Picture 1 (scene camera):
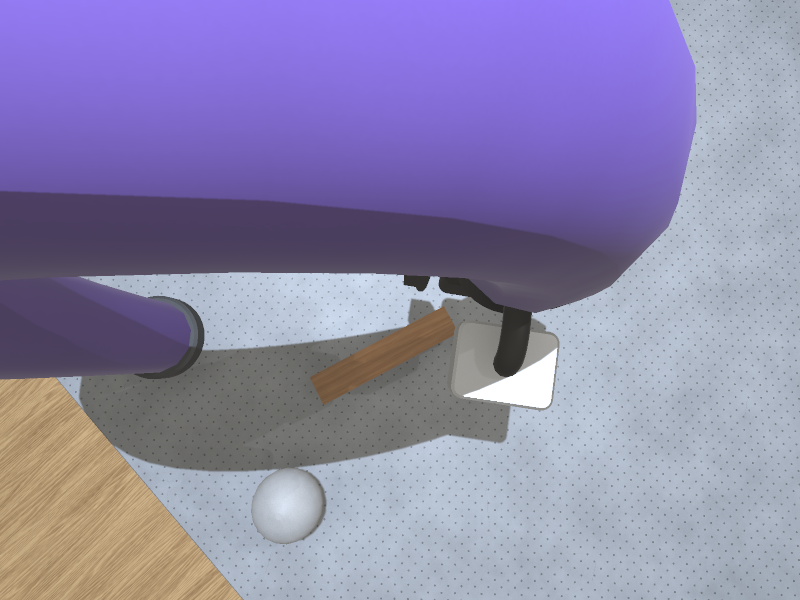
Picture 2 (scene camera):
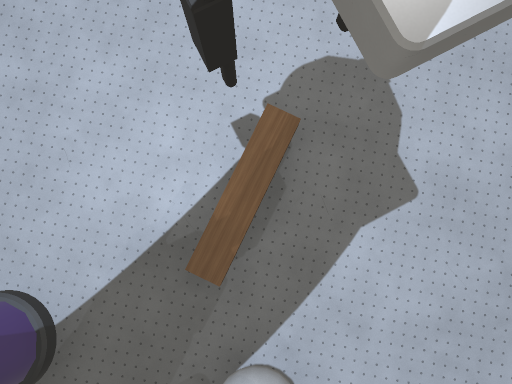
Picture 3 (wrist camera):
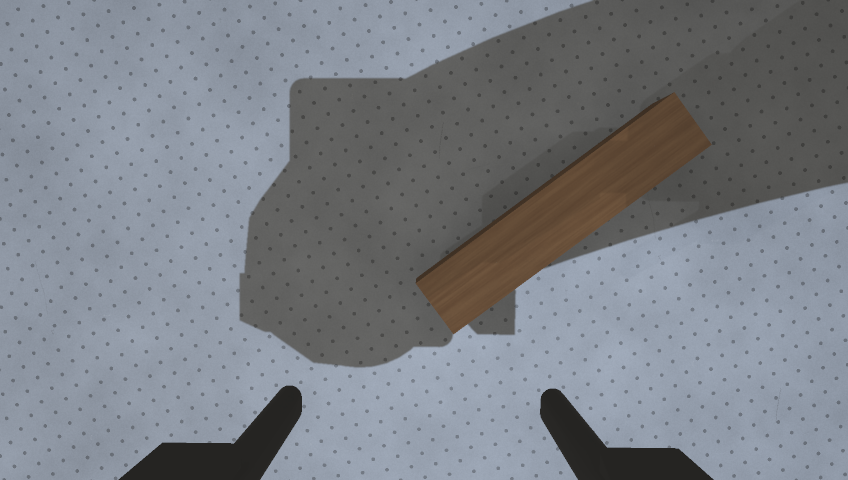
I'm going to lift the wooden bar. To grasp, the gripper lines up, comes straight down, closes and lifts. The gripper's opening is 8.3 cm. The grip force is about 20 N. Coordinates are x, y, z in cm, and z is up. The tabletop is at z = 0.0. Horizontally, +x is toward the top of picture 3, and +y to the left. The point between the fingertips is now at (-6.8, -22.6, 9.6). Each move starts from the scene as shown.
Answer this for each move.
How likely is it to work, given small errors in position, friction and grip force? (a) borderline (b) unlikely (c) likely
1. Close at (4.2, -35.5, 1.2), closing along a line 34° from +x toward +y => c
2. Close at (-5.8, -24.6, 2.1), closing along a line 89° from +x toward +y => b
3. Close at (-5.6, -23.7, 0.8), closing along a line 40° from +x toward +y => a
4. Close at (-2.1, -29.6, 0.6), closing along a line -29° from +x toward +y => b
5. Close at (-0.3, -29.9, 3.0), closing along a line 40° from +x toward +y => b
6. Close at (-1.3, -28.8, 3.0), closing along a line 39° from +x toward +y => b
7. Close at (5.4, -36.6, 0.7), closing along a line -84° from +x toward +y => b
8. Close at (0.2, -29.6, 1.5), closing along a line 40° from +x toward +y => c
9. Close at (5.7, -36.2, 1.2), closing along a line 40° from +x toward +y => b
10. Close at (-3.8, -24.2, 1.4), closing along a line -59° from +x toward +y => b
